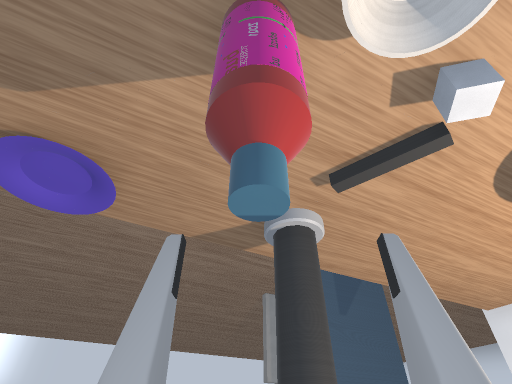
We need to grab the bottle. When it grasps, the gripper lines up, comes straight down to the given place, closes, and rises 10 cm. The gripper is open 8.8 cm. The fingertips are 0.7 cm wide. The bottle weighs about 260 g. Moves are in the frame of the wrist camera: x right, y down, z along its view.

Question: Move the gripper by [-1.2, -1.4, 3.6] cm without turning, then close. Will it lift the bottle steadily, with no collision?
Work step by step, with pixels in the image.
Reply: Open fingertips: [178, 204] and [331, 203]
Their height above the table: 14.7 cm
Way in: clear.
Between the pads: nothing. They close 1.3 cm to the side of it.
Answer: No.

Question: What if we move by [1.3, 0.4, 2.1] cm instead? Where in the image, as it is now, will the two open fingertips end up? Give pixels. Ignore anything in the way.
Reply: [219, 240] and [387, 239]

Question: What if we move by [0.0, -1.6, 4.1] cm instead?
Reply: [201, 200] and [350, 199]
